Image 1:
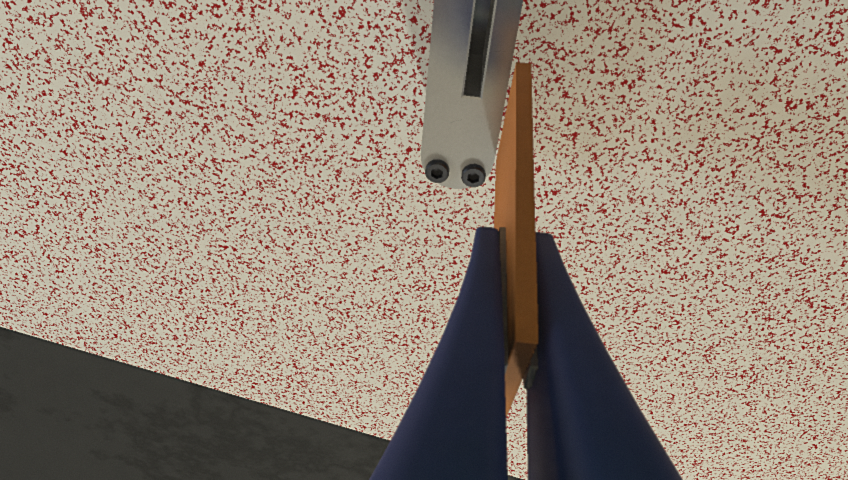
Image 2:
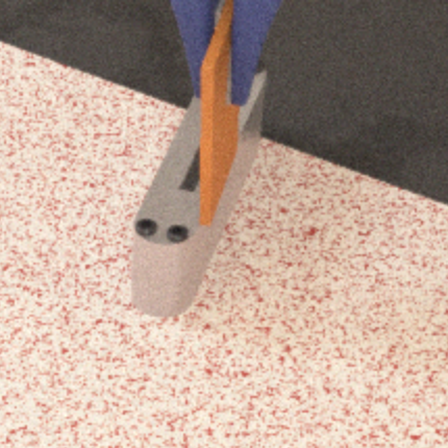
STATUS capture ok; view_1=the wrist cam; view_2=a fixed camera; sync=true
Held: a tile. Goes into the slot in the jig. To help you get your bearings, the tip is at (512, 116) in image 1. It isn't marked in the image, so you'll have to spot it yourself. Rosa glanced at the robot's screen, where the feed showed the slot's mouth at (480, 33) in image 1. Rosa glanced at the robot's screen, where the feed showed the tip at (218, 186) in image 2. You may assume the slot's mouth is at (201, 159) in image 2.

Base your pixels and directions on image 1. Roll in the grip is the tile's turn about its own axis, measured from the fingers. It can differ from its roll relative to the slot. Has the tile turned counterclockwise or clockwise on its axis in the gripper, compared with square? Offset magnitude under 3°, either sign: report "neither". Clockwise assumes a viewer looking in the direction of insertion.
neither
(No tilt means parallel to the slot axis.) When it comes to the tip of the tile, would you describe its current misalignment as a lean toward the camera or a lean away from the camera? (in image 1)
Toward
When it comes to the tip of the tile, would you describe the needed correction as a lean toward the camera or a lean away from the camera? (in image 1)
Away
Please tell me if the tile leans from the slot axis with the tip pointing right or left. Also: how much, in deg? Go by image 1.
1° right
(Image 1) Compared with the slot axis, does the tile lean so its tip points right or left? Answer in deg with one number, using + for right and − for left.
+1
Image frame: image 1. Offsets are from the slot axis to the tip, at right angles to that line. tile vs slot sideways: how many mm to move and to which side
7.6 mm, left
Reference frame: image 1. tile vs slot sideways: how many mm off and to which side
7.6 mm, right
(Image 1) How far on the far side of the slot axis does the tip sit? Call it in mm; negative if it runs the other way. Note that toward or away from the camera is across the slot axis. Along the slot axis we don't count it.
+18.6
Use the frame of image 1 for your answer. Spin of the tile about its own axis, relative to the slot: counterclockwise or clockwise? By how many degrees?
0°
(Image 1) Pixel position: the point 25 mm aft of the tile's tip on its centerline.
(511, 191)
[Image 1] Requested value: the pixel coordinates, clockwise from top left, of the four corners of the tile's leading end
(515, 61), (531, 62), (508, 162), (495, 161)
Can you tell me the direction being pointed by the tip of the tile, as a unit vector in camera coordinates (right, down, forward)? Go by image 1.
[0.10, -0.78, 0.61]
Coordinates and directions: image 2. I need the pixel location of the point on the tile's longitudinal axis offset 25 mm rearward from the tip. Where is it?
(220, 132)
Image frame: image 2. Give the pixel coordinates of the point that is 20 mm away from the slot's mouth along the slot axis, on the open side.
(204, 107)
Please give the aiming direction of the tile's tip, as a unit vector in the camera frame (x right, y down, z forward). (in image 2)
[0.14, 0.47, 0.87]
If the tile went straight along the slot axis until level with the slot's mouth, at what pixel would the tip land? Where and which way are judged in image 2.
(217, 198)
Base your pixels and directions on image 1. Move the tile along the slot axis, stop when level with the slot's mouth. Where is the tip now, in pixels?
(511, 107)
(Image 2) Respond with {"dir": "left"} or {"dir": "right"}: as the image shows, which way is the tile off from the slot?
{"dir": "right"}
